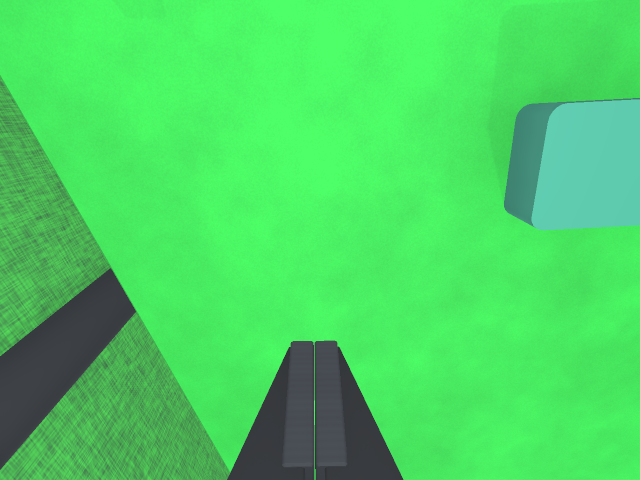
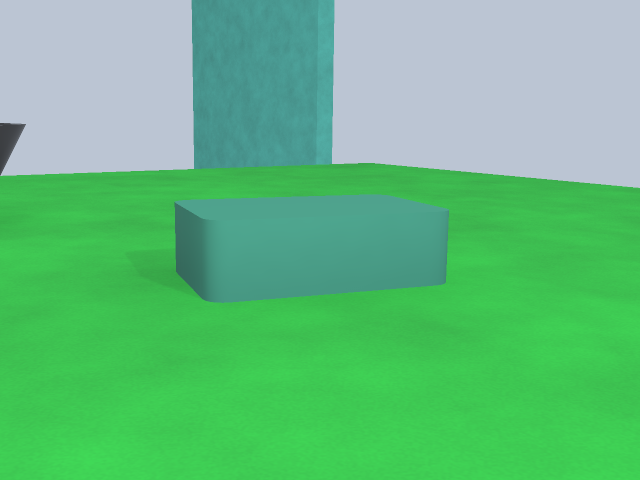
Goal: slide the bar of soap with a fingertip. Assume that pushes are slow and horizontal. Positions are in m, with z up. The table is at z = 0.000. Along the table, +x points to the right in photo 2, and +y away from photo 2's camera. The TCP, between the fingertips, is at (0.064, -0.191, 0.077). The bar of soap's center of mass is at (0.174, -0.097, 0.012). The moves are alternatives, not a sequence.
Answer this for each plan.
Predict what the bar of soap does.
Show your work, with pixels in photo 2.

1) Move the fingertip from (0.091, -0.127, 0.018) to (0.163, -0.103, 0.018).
Center of mass: (308, 240)
Path: (21, 234) to (274, 225)
Looking along the push, its line passes 0.002 m right of the center of mass.
That leaves almost no lever to turn it.
Answer: It slides along with almost no turn.

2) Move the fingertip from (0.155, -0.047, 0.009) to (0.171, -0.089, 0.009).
Center of mass: (308, 240)
Path: (261, 225) to (300, 244)
The line of the push goes through the center of mass.
That leaves almost no lever to turn it.
Answer: It slides along with almost no turn.

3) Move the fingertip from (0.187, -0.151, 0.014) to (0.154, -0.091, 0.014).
Center of mass: (308, 240)
Path: (355, 268) to (248, 231)
Looking along the push, its line passes 0.015 m left of the center of mass.
Pushing on the left turns it clockwise.
Answer: It slides, and turns clockwise by about 40° (seen from above).

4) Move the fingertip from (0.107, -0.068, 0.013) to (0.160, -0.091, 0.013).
Center of mass: (308, 240)
Path: (128, 223) to (267, 235)
The line of the push goes through the center of mass.
The fingertip meets that side 45° from head-on, so it slides along it, and the force ends up right of the center of mass.
That turns it counterclockwise.
Answer: It slides, and turns counterclockwise by about 10° (seen from above).

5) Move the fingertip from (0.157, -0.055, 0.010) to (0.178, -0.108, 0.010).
Center of mass: (308, 240)
Path: (266, 227) to (321, 253)
The line of the push goes through the center of mass.
That leaves almost no lever to turn it.
Answer: It slides along with almost no turn.
